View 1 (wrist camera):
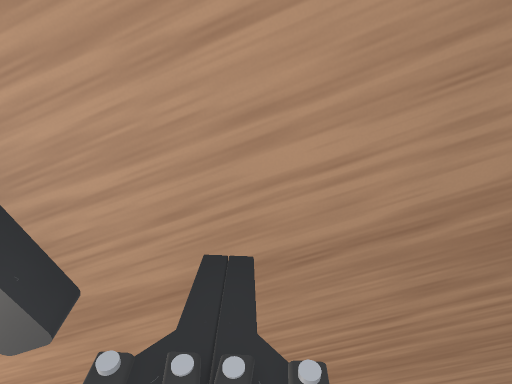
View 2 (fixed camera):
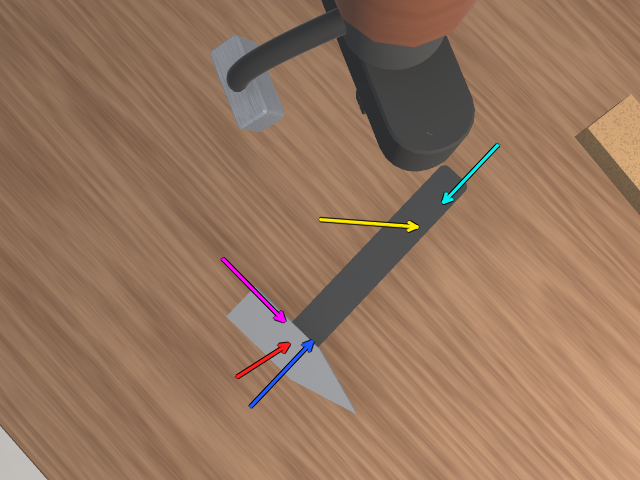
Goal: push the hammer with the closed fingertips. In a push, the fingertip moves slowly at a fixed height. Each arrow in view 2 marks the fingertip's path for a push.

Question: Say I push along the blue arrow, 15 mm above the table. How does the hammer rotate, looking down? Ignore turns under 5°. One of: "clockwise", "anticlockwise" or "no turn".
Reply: anticlockwise

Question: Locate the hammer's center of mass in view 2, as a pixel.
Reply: [295, 337]
